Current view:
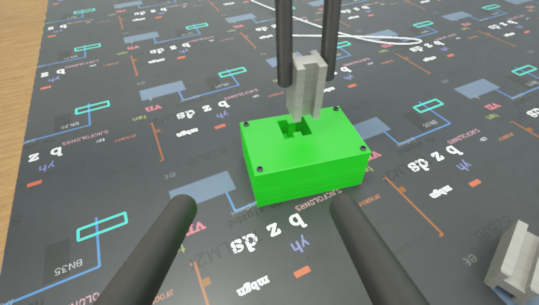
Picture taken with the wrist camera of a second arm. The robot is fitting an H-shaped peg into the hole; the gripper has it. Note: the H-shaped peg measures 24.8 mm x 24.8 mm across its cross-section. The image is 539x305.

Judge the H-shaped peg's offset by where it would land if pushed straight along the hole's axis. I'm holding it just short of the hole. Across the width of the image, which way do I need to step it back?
To the left.
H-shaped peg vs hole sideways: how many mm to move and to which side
6.9 mm, left
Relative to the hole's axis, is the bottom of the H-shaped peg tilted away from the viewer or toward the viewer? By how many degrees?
Away, 2.2°
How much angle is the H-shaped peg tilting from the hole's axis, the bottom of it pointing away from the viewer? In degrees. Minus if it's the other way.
2.2
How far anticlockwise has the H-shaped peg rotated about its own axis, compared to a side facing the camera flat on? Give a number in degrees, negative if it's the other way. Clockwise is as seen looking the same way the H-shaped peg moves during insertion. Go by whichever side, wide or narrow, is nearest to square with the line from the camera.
21.5
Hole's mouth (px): [294, 127]
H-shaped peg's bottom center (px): [302, 112]
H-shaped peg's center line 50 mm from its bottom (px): [307, 65]
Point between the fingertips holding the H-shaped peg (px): [306, 81]
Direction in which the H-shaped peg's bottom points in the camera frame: [0.00, 0.68, 0.73]
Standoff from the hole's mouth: 19.0 mm
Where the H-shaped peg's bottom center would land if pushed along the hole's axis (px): [301, 128]
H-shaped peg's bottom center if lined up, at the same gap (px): [295, 111]
